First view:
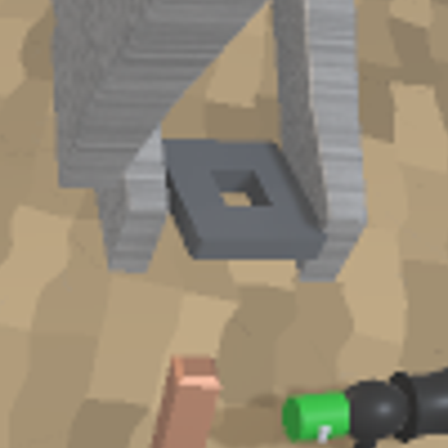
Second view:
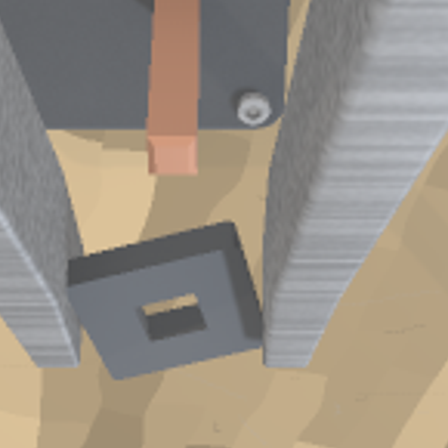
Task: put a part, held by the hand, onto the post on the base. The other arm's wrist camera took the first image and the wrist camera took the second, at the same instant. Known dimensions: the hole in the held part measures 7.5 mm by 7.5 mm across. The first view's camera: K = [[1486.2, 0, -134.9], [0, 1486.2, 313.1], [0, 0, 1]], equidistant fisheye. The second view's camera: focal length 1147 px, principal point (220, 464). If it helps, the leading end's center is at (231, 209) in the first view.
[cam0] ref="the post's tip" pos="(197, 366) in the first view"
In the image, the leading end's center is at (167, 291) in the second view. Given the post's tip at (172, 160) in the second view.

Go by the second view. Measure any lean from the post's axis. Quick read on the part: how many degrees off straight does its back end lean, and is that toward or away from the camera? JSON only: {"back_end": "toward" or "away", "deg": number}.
{"back_end": "away", "deg": 7}
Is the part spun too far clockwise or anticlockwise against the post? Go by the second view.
anticlockwise
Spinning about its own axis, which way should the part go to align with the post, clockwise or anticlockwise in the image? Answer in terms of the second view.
It should go clockwise.
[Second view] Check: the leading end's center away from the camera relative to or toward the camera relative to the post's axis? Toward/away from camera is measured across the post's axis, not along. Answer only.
toward
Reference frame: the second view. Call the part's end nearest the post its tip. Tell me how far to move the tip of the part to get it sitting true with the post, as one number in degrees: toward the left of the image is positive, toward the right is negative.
-8°
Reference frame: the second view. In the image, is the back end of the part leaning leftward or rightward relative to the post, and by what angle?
Rightward, 8°
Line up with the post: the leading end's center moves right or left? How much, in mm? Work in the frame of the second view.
0 mm
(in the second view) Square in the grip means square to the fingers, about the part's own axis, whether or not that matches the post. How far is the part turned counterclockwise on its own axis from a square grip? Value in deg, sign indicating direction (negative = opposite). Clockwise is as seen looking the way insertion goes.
12
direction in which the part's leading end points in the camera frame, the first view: [-0.17, 0.68, 0.71]
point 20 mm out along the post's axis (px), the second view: (168, 261)
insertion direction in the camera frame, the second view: [0.00, -0.81, 0.59]
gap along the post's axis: 28 mm
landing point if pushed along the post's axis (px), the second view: (173, 146)
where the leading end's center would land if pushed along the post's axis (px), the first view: (196, 355)
